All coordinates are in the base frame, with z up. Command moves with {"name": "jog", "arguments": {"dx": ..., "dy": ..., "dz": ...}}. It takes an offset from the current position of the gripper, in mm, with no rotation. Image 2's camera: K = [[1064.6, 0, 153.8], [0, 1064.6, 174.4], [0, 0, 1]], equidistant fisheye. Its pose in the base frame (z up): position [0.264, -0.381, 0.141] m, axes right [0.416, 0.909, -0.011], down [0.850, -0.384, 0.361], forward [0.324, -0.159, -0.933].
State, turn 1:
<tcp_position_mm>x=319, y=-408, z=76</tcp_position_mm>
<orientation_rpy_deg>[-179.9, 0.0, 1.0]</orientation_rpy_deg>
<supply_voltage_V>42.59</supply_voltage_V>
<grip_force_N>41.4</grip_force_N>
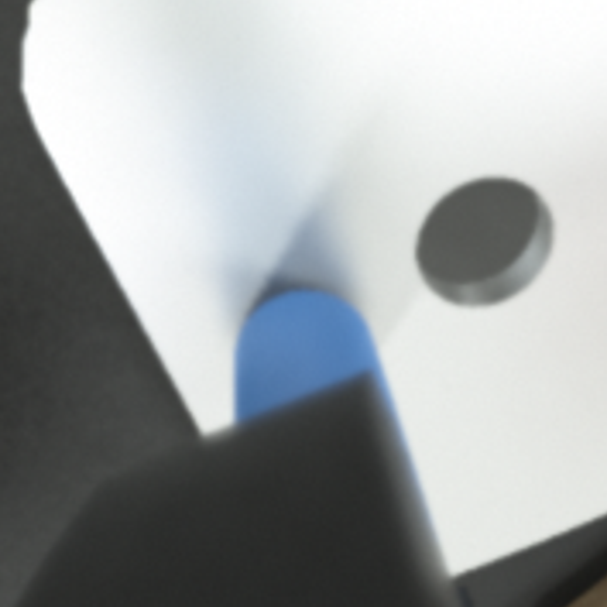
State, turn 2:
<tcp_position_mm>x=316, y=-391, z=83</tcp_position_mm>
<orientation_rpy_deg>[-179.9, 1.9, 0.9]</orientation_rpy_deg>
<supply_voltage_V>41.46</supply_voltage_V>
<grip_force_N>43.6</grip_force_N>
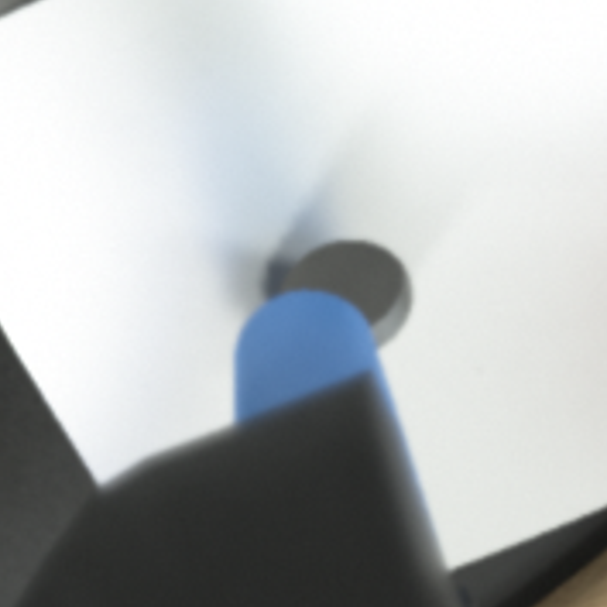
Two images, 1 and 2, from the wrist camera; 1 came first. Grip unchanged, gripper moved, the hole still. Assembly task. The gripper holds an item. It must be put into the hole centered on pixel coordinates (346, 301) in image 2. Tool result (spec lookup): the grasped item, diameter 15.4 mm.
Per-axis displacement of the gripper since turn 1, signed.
x=-3, y=17, z=7
